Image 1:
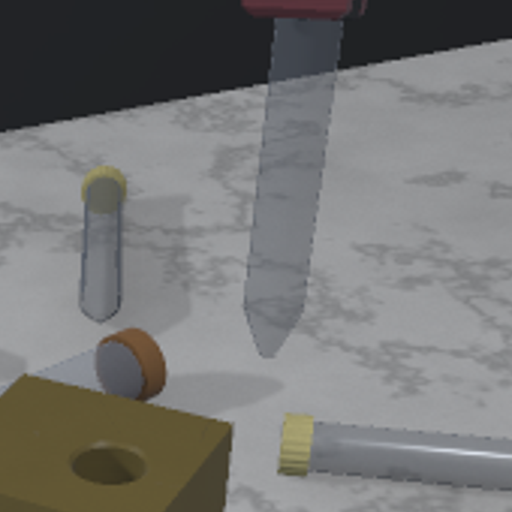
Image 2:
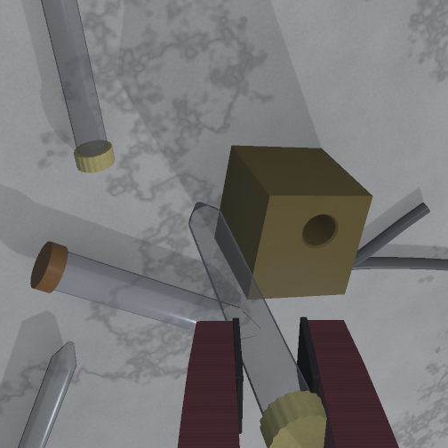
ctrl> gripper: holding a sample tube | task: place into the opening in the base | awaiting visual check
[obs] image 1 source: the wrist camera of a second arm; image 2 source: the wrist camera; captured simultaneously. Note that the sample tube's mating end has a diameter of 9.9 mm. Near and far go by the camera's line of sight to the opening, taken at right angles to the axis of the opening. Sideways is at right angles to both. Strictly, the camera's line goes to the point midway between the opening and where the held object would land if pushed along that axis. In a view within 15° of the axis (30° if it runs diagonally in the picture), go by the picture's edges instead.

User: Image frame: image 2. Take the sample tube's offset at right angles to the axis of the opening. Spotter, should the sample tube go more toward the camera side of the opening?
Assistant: No
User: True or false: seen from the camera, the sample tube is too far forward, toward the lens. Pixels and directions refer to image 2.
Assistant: True
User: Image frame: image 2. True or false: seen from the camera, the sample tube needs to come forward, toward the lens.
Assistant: False
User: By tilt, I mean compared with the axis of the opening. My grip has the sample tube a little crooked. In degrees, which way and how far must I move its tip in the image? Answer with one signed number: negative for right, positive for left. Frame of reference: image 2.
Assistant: 2°
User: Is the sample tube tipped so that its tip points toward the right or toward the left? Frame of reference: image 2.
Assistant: Its tip points toward the right.
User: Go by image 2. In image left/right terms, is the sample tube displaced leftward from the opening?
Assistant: Yes
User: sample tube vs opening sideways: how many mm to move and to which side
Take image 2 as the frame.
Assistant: 25.8 mm, right
